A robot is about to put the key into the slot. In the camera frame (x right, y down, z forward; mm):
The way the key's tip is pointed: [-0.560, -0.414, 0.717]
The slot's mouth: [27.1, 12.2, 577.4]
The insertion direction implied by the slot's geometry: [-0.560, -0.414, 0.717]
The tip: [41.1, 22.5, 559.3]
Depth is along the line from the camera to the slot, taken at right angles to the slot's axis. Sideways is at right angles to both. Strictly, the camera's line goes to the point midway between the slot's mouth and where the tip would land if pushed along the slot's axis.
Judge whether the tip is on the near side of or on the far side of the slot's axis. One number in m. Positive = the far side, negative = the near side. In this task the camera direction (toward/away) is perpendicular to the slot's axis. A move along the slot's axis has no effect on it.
0.000
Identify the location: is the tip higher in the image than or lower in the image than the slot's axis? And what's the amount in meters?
0.000 m
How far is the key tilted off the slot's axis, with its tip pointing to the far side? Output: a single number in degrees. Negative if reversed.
0.0
